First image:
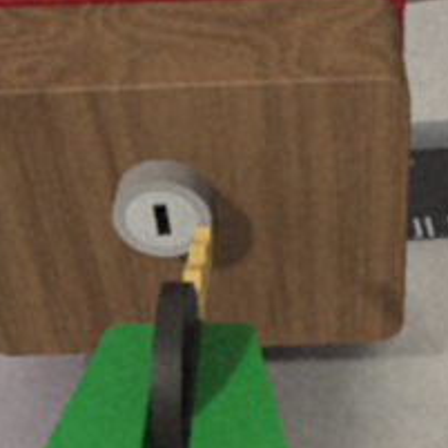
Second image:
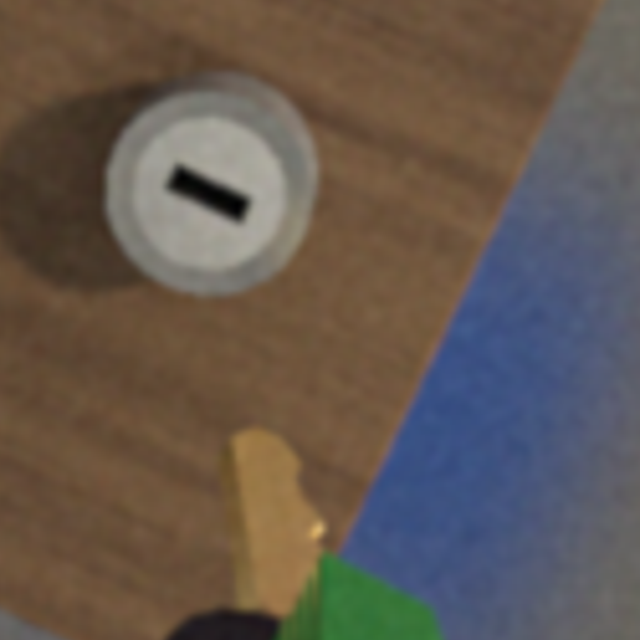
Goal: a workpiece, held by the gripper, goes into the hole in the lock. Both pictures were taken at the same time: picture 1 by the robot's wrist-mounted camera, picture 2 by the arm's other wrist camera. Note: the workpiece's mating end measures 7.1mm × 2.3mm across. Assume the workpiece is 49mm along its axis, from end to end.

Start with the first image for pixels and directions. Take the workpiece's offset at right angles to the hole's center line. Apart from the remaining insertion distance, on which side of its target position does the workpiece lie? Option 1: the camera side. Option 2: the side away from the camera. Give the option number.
1
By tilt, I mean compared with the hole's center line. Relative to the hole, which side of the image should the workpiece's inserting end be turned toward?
Left
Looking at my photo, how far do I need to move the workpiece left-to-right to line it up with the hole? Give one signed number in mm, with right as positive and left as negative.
-7.3 mm
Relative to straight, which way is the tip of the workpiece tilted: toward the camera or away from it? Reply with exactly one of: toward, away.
away
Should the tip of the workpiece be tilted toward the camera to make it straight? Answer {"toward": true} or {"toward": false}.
{"toward": true}
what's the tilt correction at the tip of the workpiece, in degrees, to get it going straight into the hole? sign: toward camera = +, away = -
+11°
